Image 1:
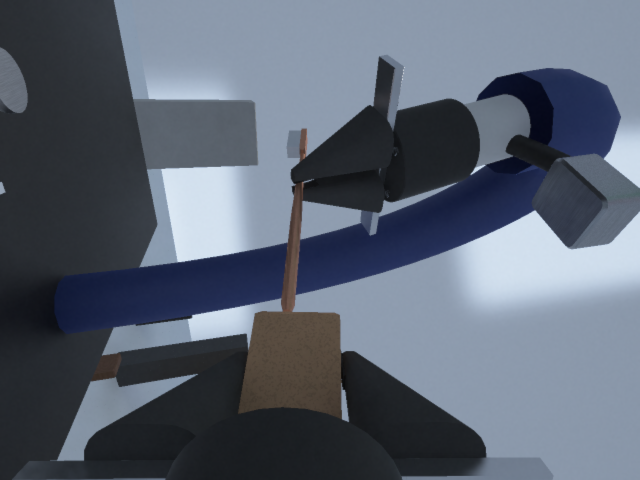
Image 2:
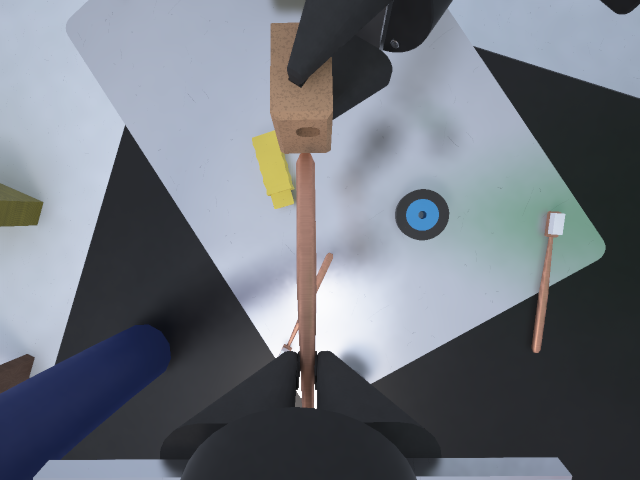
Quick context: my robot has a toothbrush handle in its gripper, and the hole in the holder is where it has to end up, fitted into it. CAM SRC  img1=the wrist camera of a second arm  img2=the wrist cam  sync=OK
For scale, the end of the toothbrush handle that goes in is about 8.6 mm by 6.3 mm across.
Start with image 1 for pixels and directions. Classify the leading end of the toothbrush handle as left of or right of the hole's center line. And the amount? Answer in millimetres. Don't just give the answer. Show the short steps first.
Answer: Leading end at [287, 312], hole at [311, 321]
Gap along the axis ≈ 5.1 mm
Pushed straight in, it lands at [286, 322]
Its miss has a component of 24.8 px left
Scale that way ≈ 2.24 px/mm
Offset = 24.8 / 2.24 = 11.1 mm
So: left, 11.1 mm

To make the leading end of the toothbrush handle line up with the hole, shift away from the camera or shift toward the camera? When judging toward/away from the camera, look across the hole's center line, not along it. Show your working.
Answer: Image 1: leading end at [287, 312], hole at [311, 321]
Image 2: leading end at [305, 154], hole at [308, 132]
Let g be the gap along the axis, d the offset away from image 1's camera, and s the offset to the right in image 1
s ≈ -11.1 mm
In image 1 it looks 3.4 mm out along the axis: 0.89 g - 0.46 d - 0.02 s = 3.4
In image 2 it looks -1.4 mm across the axis (right is positive): -0.99 d - 0.13 s = -1.4
Solving: g = 5.1 mm, d = 2.9 mm
So: toward
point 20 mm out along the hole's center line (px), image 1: [312, 283]
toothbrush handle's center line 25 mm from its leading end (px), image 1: [291, 268]
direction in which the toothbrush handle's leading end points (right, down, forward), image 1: [-0.04, 0.76, -0.65]
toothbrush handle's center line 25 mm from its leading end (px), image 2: [305, 207]
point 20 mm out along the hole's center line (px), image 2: [308, 176]
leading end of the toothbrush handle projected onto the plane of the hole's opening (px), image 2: [305, 144]
